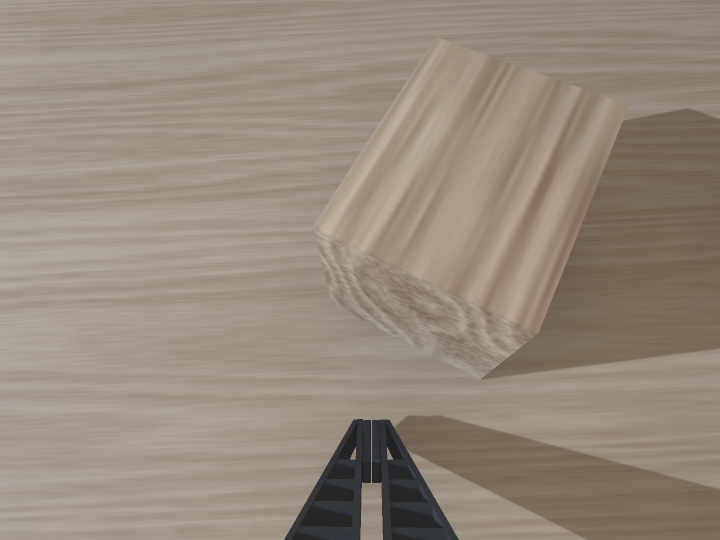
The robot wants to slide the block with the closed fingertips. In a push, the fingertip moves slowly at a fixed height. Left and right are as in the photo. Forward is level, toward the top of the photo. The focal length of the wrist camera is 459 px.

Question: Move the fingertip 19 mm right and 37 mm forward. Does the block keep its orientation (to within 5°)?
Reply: Yes.

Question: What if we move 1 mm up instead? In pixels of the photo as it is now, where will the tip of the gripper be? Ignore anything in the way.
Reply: (371, 429)
